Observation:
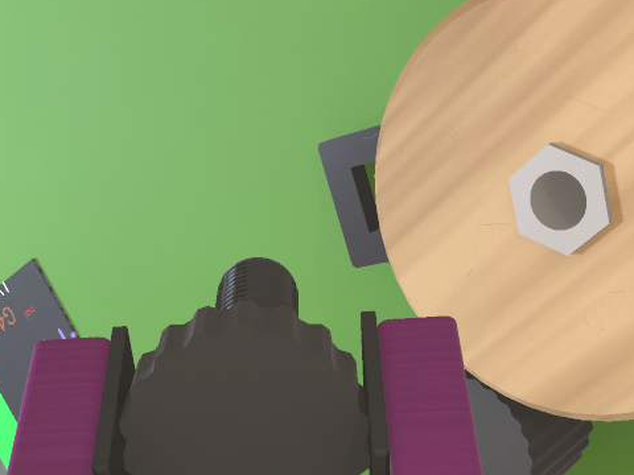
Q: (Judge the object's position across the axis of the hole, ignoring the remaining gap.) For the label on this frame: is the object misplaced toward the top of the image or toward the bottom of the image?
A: Top

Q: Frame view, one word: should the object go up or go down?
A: down

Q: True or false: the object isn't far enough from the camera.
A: True

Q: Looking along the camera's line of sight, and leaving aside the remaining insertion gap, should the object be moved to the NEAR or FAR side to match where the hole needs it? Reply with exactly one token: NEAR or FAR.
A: FAR

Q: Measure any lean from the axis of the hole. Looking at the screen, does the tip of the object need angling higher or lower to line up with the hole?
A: Lower

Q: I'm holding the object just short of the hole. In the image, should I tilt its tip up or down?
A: Down

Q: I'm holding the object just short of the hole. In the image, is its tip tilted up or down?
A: Up

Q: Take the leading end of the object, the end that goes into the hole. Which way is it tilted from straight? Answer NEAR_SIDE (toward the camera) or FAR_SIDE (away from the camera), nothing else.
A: FAR_SIDE

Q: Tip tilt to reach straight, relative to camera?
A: 29.8° toward the camera.
